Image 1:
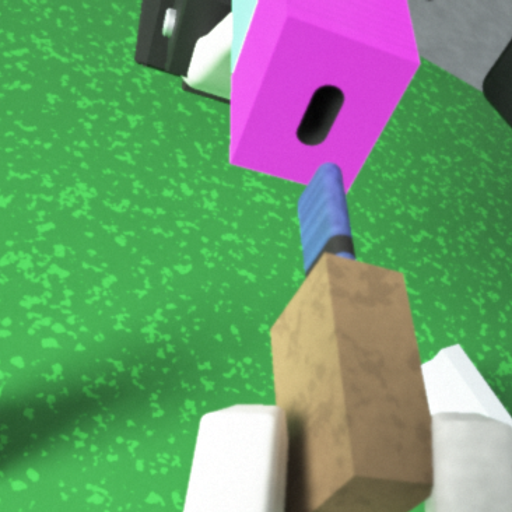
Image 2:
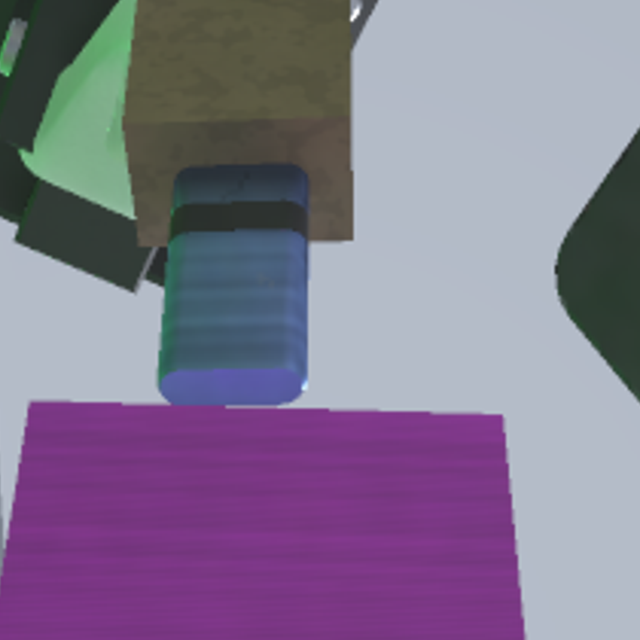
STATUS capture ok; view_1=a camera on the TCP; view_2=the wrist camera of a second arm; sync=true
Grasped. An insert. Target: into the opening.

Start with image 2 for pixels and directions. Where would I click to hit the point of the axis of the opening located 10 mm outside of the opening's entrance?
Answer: (266, 382)
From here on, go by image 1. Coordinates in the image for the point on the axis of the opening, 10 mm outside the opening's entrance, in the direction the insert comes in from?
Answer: (325, 177)
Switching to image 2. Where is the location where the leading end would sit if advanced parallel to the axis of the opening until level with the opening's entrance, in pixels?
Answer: (224, 529)
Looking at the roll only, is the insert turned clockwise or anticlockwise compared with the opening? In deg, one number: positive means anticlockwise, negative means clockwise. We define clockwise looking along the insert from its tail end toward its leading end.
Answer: -4
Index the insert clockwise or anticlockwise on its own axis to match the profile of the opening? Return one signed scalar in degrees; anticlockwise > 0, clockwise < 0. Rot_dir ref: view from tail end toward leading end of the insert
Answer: +4
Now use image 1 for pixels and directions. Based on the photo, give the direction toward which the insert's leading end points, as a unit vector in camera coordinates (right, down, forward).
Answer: [-0.12, -0.85, 0.52]
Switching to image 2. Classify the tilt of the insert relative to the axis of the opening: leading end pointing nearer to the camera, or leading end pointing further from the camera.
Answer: Further
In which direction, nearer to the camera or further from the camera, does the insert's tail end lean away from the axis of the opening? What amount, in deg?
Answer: 2° nearer
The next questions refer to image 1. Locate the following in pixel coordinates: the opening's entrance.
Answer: (319, 116)
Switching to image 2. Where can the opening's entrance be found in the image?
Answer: (262, 530)
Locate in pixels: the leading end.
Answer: (231, 387)
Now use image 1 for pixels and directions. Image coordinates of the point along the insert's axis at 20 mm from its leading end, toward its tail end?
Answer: (339, 338)
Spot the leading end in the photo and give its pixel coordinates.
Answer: (318, 186)
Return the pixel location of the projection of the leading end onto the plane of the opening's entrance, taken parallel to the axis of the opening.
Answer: (314, 128)
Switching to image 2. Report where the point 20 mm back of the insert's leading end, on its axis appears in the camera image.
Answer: (243, 136)
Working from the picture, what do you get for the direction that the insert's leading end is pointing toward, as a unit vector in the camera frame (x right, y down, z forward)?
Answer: [-0.03, 0.82, -0.57]
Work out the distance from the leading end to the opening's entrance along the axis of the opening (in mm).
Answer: 9.6
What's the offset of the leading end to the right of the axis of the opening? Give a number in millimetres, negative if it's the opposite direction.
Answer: -1.7
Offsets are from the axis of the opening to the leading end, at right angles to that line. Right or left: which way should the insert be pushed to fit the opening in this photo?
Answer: It should be pushed to the right.
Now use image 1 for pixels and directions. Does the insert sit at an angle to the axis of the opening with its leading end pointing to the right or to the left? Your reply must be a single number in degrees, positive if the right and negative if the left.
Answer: -2
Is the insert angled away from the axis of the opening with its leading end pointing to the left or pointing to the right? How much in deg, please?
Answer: 2° left
